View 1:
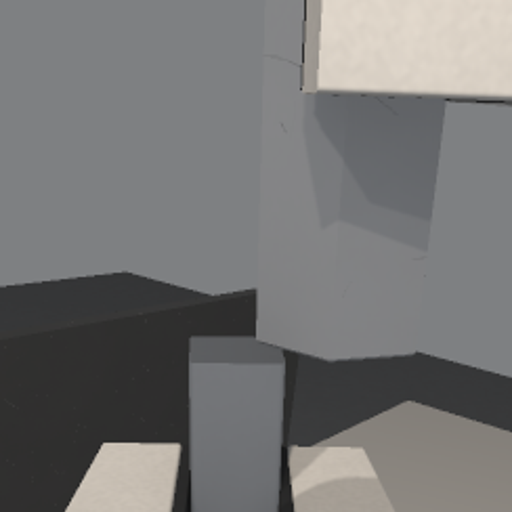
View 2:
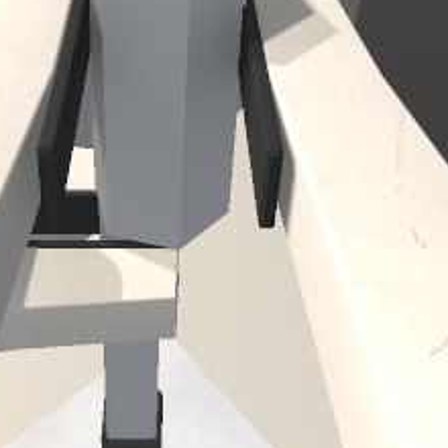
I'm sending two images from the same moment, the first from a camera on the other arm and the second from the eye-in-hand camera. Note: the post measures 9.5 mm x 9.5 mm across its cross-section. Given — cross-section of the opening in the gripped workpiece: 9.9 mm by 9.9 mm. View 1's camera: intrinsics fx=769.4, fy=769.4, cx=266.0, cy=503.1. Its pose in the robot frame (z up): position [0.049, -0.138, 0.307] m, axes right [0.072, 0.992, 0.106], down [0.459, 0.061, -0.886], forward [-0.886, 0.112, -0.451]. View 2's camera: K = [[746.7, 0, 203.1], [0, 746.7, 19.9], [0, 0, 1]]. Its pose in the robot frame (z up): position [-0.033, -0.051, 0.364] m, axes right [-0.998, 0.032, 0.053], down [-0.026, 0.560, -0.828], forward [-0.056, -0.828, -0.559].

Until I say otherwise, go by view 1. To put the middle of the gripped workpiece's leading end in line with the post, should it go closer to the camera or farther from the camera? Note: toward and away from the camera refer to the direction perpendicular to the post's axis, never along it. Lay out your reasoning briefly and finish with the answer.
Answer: View 1: leading end at x=338, y=337, post at x=235, y=349
View 2: leading end at x=160, y=200, post at x=131, y=147
Let g be the gap along the axis, d the offset away from view 1's camera, and s the offset to the right in view 1
s ≈ 10.8 mm
In view 1 it looks 1.5 mm out along the axis: 0.96 g + 0.28 d - 0.02 s = 1.5
In view 2 it looks 4.0 mm across the axis (right is positive): 0.99 d - 0.16 s = 4.0
Solving: g = 0.1 mm, d = 5.8 mm
So: Closer

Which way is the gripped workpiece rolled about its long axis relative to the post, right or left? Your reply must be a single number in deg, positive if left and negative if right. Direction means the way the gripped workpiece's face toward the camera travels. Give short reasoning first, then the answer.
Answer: Across its leading end, its midline runs from x=264, y=331 to x=415, y=343
Matched to the post, that would run from x=263, y=336 to x=413, y=338
So it's rolled about 15° left
So: 15
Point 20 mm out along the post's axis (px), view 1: x=239, y=134
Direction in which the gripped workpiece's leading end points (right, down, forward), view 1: [-0.03, 0.89, 0.46]
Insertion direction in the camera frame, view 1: [-0.03, 0.89, 0.46]
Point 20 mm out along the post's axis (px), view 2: x=131, y=33
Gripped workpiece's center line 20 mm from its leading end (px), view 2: x=163, y=80
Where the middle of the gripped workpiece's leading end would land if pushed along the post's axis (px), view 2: x=160, y=201
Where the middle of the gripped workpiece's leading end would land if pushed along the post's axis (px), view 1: x=338, y=338

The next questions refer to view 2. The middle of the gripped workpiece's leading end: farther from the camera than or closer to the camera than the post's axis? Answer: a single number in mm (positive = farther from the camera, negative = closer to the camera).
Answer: -11.5

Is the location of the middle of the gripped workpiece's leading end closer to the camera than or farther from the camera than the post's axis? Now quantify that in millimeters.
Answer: 11.5 mm closer

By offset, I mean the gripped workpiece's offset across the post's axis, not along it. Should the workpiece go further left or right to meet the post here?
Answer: left

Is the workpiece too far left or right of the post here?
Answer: right
